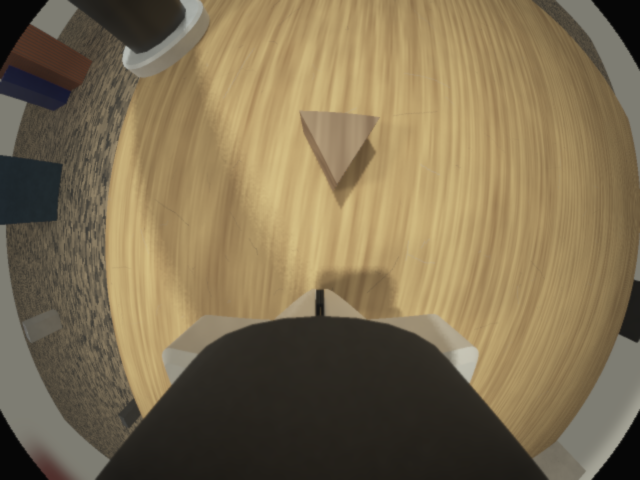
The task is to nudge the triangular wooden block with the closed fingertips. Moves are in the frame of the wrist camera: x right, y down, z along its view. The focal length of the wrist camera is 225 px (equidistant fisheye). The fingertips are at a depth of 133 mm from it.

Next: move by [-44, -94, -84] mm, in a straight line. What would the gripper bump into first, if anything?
Nothing
